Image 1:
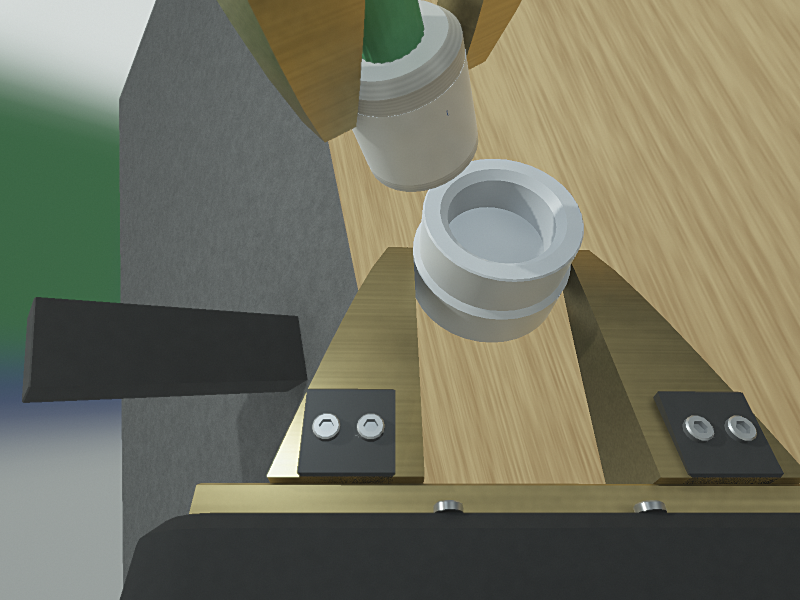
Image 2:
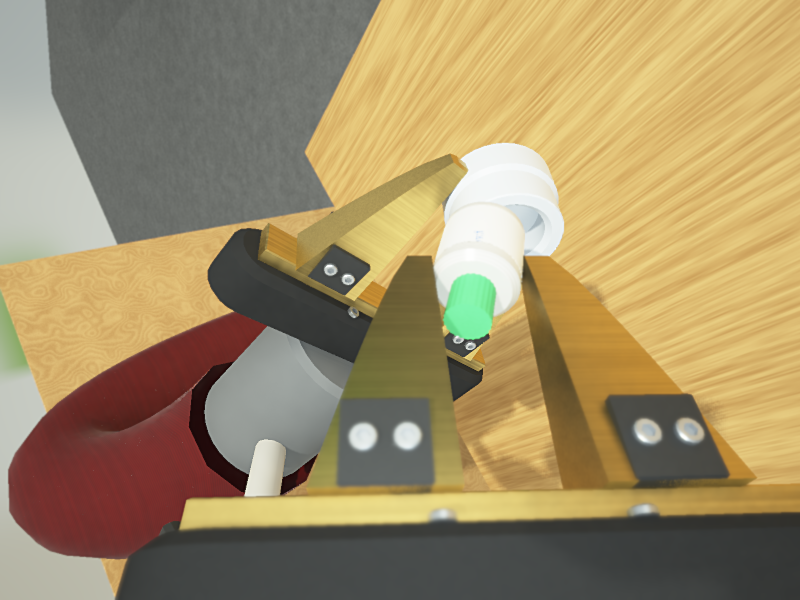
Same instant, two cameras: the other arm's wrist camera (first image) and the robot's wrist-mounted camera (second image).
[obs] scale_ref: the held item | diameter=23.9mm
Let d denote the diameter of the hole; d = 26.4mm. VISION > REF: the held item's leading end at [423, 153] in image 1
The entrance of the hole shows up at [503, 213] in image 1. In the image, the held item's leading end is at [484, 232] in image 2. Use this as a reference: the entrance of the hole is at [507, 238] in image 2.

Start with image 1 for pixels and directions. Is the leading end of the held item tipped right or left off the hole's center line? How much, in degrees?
Right, 15.0°
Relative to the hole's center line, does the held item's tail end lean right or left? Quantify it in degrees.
Left, 15.0°
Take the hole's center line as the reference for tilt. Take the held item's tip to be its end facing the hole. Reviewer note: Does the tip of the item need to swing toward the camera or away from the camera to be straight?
The tip needs to swing 8.5° toward the camera.
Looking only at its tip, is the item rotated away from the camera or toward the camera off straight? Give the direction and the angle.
Away from the camera, 8.5°
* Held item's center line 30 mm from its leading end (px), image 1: [385, 25]
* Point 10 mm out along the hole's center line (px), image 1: [513, 183]
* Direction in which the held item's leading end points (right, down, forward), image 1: [0.25, 0.44, 0.86]
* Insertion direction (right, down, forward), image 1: [-0.03, 0.53, 0.85]
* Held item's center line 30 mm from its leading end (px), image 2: [472, 296]
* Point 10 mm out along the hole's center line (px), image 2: [513, 259]
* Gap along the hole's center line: 14.6 mm
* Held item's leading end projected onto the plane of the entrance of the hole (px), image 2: [478, 202]
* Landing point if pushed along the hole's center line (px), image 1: [419, 200]
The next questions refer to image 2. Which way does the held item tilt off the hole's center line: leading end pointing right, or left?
Right
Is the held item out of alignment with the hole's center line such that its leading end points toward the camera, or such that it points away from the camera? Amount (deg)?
Away, 12.1°
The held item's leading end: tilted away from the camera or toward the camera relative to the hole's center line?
Away
